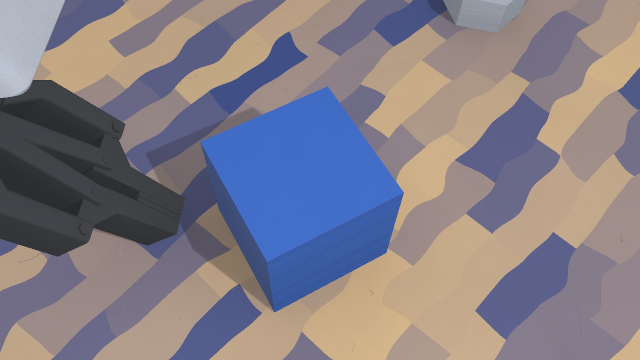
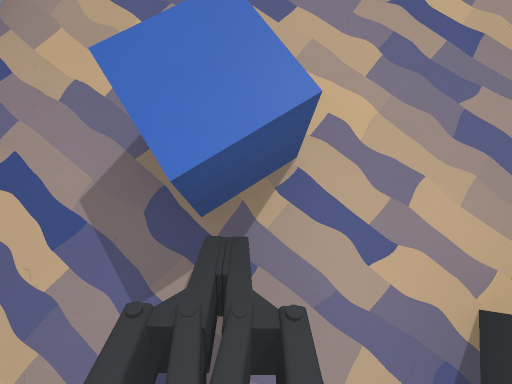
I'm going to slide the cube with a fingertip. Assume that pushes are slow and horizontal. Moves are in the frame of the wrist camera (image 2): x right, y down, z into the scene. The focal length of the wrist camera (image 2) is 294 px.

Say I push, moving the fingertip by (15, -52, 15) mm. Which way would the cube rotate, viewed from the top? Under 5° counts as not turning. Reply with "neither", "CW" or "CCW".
CCW

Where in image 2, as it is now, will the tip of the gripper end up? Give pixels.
(262, 138)

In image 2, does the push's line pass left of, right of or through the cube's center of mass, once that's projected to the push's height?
Right of it

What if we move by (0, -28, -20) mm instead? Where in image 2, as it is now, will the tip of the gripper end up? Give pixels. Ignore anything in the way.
(221, 189)

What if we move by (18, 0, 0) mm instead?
(270, 257)
